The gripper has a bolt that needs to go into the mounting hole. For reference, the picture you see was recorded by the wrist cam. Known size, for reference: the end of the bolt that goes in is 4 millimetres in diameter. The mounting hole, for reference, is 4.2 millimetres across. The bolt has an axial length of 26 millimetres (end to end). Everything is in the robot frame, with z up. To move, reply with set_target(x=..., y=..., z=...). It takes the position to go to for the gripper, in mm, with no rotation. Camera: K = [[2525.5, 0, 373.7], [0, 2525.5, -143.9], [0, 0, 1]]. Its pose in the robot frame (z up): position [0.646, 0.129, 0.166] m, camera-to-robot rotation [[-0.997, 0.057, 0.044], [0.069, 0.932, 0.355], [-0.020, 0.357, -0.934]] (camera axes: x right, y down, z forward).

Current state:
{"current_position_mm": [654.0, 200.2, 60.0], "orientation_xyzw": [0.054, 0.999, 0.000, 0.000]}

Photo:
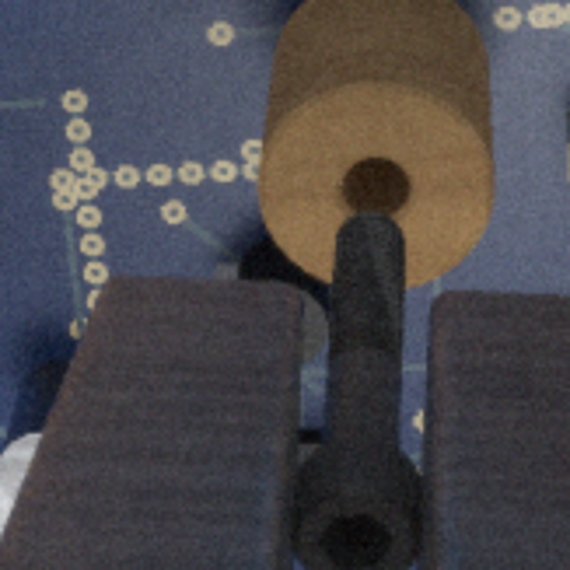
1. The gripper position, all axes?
[654.0, 200.2, 60.0]

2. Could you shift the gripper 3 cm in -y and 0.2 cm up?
set_target(x=654.0, y=170.2, z=62.0)

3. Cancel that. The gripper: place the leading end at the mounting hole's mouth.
set_target(x=654.2, y=203.8, z=47.8)
